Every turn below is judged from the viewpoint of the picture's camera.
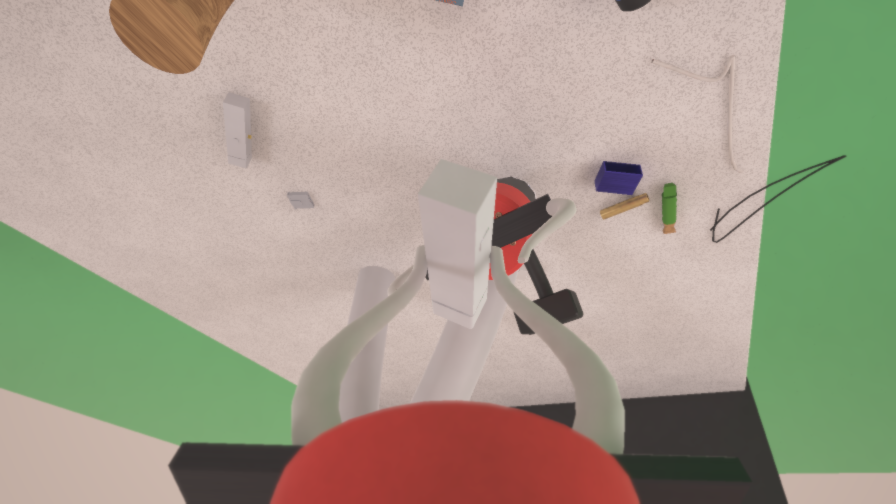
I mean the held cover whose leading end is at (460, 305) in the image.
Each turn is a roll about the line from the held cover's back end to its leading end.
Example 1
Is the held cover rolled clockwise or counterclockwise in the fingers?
clockwise
